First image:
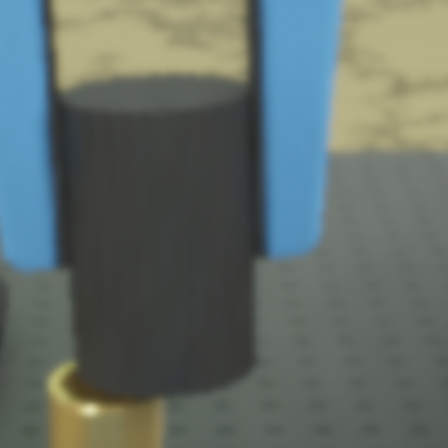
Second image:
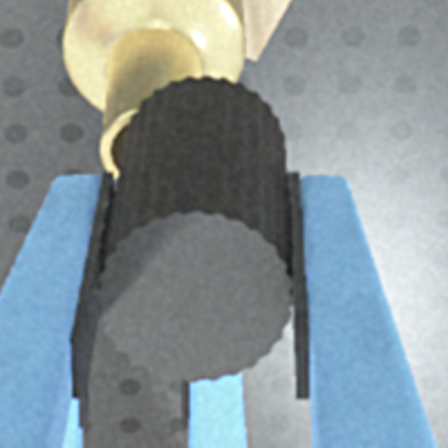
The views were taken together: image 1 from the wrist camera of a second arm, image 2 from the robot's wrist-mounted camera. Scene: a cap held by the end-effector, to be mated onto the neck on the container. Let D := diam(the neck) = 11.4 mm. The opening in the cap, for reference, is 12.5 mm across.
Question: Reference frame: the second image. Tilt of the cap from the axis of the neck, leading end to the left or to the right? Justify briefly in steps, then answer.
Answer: Leading end at [204, 149]
20 mm back along its center line: [198, 251]
If it were straight, that would be at [207, 272]
The difference has a component of 9.9 px to the left
At about 10.19 px/mm, that's 9.9 / 10.19 = 1.0 mm
Its rear end leans asin(1.0 / 20) = 3° that way, so its leading end points to the right
So: right
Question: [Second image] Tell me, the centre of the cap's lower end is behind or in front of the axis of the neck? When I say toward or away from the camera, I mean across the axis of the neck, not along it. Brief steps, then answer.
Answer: The second image: leading end at [204, 149], neck at [151, 151]
The first image: leading end at [165, 364], neck at [105, 382]
Let g be the gap along the axis, d the offset away from the second image's camera, and s the offset to the right in the second image
s ≈ 6.0 mm
In the second image it looks -0.3 mm out along the axis: 0.59 g + 0.81 d - 0.03 s = -0.3
In the first image it looks 1.8 mm out along the axis: 0.88 g - 0.48 d = 1.8
Solving: g = 1.4 mm, d = -1.2 mm
So: in front
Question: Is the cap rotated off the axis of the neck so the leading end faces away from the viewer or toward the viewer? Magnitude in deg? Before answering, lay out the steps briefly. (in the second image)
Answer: If it were straight, the cap would be seen about 36° from end-on
It's seen about 29° from end-on
Its rear end leans 36 - 29 = 7° toward the viewer, so its leading end points away from the viewer
So: away, 7 degrees
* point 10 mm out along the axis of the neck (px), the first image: [105, 291]
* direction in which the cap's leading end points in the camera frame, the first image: [0.05, 0.94, 0.33]
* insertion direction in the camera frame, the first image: [0.00, 0.90, 0.44]
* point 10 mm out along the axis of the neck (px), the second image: [149, 208]
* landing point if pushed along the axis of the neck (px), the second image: [204, 141]
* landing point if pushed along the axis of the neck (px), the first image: [165, 376]
